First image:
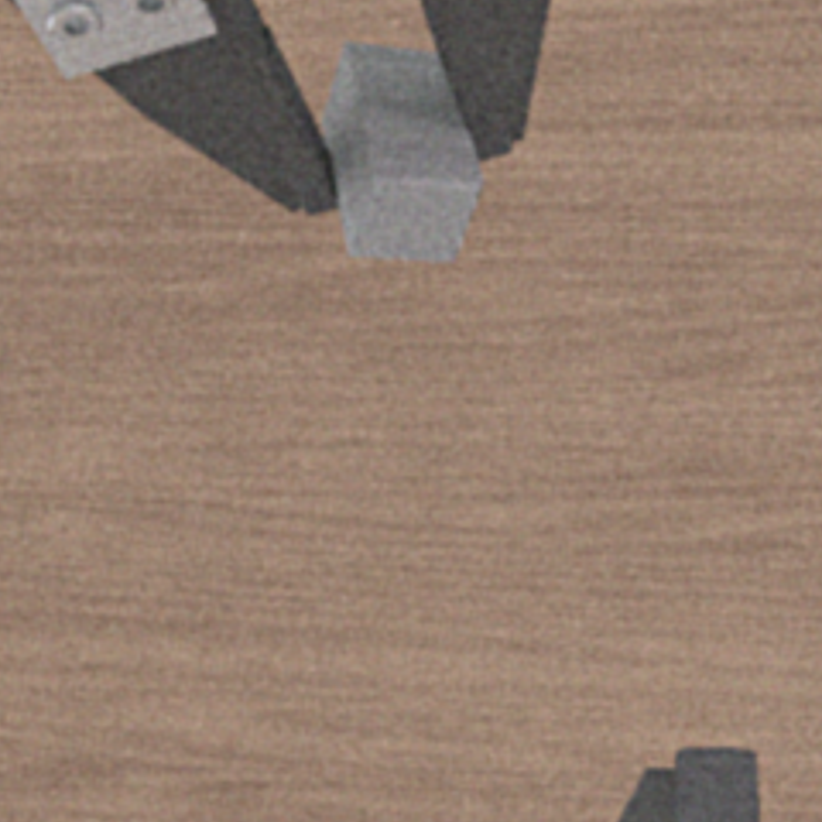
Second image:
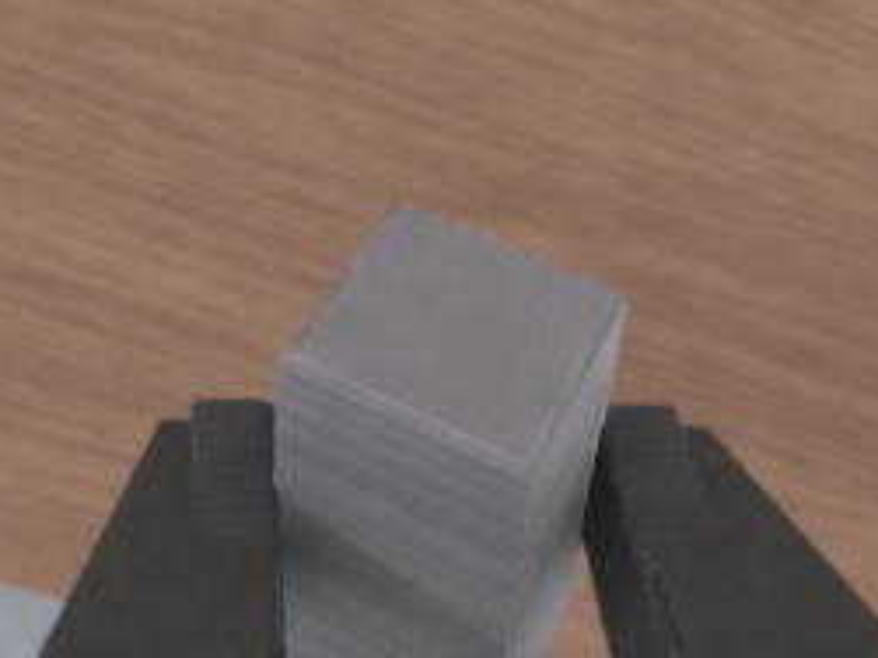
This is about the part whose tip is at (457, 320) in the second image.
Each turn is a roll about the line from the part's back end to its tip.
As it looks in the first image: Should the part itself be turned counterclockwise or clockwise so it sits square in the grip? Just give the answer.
counterclockwise
